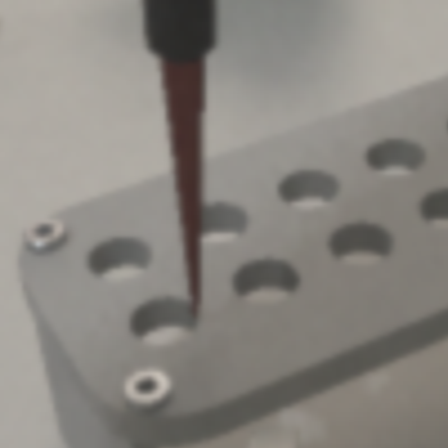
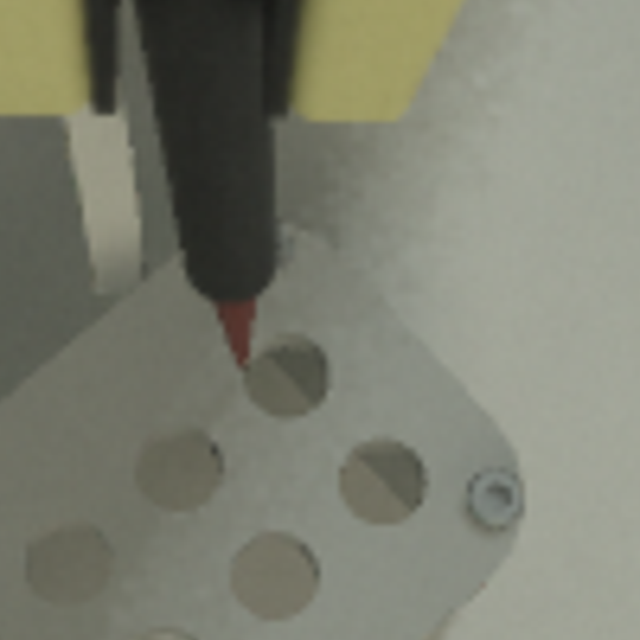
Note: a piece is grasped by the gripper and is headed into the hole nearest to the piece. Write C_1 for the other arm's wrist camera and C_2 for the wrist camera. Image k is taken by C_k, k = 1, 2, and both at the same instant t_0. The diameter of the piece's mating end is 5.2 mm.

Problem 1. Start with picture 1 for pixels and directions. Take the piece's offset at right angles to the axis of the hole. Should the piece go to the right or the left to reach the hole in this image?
The left
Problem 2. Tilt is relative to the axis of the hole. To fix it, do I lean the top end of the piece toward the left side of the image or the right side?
Left side
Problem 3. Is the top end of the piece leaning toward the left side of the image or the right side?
Right side
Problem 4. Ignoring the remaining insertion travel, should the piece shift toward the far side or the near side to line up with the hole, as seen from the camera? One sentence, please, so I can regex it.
It should shift toward the far side.
